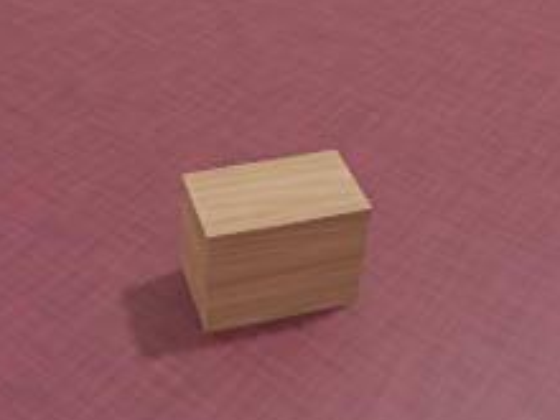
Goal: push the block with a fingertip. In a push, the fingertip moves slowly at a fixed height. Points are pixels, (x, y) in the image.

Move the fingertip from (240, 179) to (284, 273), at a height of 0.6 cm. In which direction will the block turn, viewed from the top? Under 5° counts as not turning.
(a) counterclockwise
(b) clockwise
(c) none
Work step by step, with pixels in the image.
In the image, it goes mostly down.
The center of mass is at (271, 240). Projected to the push's height, it's at (268, 275).
The push's line passes right of the center of mass.
Pushing down, right of the center of mass, turns it clockwise.
Answer: b
